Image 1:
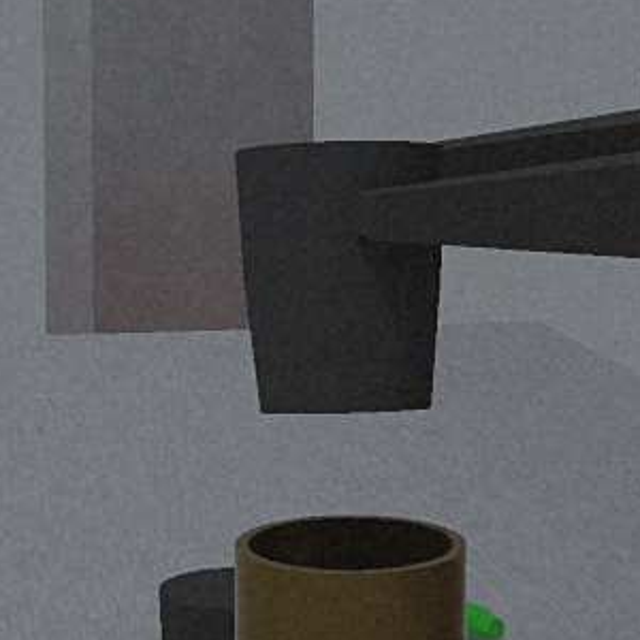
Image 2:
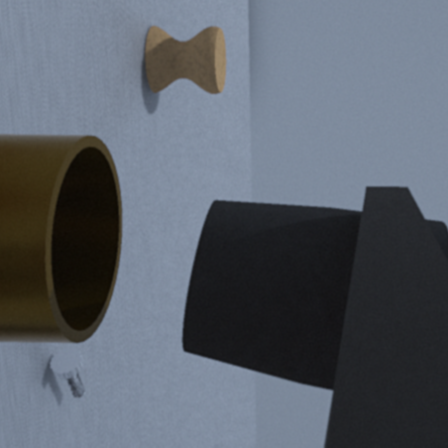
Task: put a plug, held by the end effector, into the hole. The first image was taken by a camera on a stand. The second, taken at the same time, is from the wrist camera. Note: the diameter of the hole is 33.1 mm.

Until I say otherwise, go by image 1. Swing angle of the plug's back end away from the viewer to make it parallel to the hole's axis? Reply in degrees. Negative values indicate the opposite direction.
-9

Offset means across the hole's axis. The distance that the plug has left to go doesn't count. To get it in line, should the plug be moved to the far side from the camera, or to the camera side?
To the camera side, 7 mm.

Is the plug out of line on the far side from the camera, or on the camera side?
On the far side from the camera, 7 mm.

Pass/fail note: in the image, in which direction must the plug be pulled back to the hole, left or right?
Right

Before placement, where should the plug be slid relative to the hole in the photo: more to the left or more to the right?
It should be slid more to the right.
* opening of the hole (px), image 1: (350, 542)
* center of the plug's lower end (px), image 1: (346, 410)
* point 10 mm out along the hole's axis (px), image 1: (350, 481)
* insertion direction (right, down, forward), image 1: [0.00, 1.00, 0.09]
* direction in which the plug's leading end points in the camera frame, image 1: [0.03, 1.00, -0.07]
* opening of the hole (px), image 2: (89, 237)
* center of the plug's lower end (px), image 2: (201, 274)
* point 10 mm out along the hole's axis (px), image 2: (144, 237)
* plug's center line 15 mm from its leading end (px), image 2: (282, 287)
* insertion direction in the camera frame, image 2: [-1.00, -0.01, -0.01]
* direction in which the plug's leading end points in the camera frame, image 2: [-0.98, -0.17, -0.04]
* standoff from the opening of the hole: 20 mm
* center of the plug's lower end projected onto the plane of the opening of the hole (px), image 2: (91, 272)
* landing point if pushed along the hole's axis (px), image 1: (345, 532)

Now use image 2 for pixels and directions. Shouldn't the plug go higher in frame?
Yes

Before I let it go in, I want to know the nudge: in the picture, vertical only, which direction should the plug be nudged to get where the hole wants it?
Up
